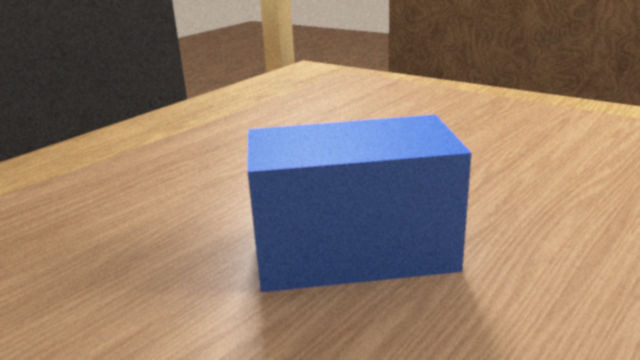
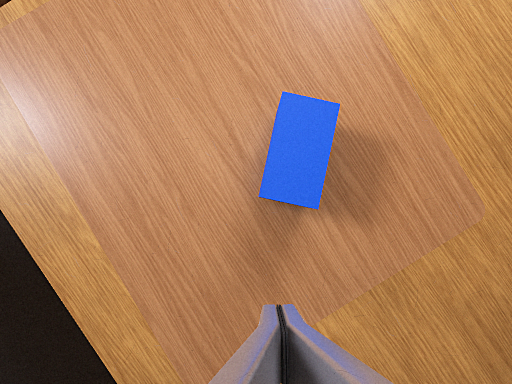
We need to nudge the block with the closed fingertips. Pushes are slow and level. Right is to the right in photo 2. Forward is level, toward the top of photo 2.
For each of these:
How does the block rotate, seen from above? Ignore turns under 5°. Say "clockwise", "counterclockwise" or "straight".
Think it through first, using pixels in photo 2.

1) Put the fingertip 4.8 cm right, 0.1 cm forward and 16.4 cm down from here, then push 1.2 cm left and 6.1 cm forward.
Center of mass: [294, 155]
Path: [310, 250] to [298, 189]
The line of the push goes through the center of mass.
That leaves almost no lever to turn it.
Answer: straight
